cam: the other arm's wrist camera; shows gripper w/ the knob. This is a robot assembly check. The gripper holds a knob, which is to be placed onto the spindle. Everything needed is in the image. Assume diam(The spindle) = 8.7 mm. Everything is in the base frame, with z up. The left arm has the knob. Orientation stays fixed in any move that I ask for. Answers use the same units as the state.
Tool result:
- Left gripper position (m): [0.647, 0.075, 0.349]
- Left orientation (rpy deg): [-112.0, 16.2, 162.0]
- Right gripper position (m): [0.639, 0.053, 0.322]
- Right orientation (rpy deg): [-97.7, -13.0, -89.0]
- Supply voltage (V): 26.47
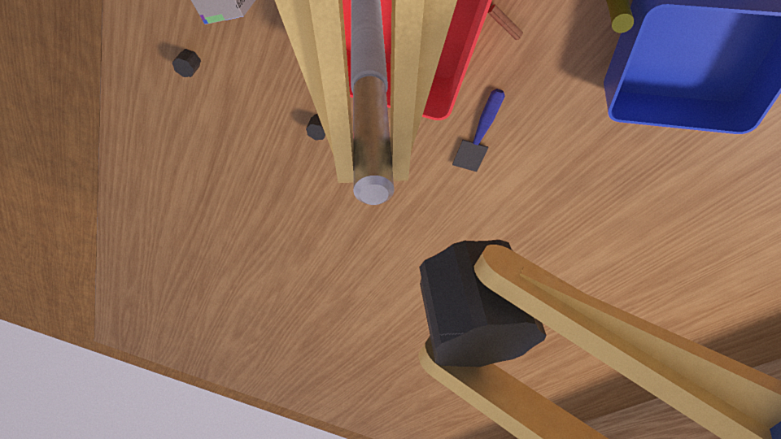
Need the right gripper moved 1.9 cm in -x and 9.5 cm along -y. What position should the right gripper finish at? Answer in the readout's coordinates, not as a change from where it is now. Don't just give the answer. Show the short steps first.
Now at [0.639, 0.053, 0.322]
Move by [-0.019, -0.095, 0.000]
x: 0.639 - 0.019 = 0.620
y: 0.053 - 0.095 = -0.042
z: 0.322 + 0.000 = 0.322
Answer: [0.620, -0.042, 0.322]
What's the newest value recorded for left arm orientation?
[-112.0, 16.2, 162.0]
